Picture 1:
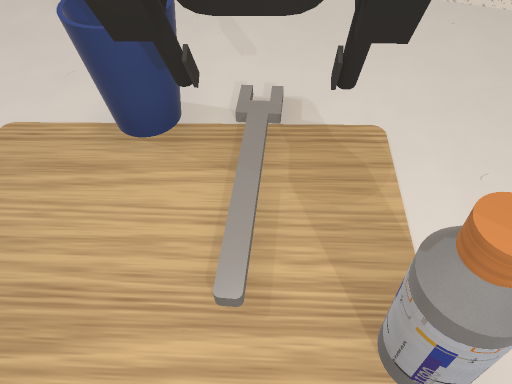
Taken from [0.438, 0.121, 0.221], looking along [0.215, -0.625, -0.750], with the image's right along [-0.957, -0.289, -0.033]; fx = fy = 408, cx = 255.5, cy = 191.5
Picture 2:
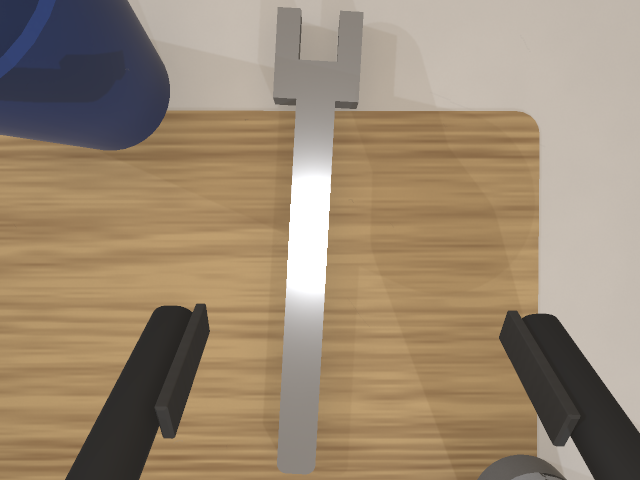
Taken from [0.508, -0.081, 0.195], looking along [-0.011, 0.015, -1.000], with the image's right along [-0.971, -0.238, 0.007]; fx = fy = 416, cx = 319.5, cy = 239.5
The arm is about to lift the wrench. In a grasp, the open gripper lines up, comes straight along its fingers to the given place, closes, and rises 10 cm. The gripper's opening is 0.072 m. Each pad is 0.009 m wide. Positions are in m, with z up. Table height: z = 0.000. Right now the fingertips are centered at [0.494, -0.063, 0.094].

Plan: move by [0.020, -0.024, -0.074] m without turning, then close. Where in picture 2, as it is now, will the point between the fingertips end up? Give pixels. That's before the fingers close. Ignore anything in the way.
[306, 215]

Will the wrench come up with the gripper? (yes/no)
no

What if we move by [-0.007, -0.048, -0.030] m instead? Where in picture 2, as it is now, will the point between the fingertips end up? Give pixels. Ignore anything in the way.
[404, 159]

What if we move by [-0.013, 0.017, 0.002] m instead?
[390, 400]

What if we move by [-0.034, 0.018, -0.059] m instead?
[415, 354]

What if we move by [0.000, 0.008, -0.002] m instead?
[347, 350]
